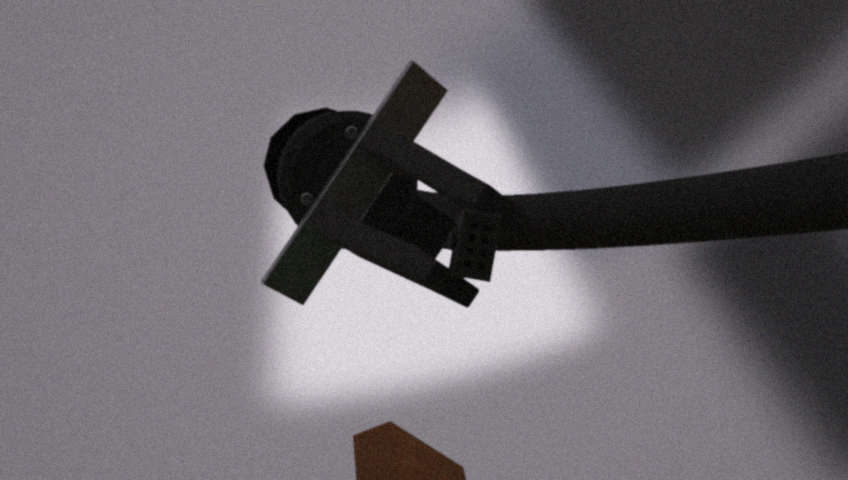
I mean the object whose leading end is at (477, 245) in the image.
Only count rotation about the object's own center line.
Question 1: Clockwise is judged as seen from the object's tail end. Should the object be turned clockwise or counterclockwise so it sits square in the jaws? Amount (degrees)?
Counterclockwise, 24 degrees

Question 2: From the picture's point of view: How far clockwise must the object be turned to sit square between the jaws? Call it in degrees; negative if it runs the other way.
24

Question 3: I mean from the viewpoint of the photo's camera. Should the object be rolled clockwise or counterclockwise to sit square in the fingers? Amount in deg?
Clockwise, 24 degrees
